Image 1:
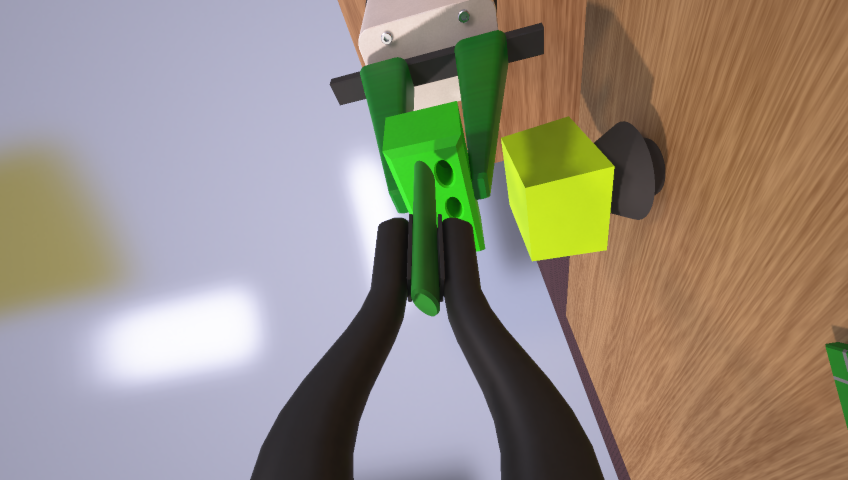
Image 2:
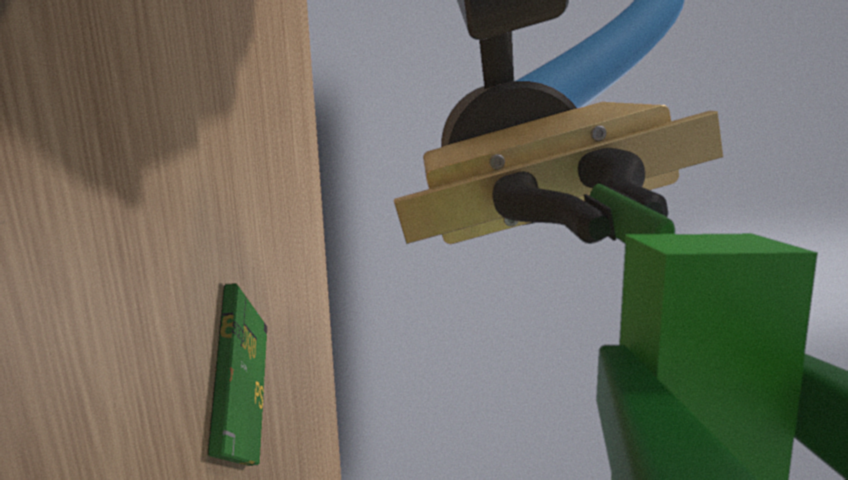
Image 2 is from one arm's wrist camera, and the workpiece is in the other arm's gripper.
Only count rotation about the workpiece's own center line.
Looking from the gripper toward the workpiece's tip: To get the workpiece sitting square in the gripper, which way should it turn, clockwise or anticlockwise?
clockwise
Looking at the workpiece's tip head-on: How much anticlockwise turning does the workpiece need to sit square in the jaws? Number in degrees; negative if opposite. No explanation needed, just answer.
22
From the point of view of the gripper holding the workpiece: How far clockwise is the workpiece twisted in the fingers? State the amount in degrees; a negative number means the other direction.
-22
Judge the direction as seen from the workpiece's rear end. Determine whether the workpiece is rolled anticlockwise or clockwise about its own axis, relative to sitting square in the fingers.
anticlockwise
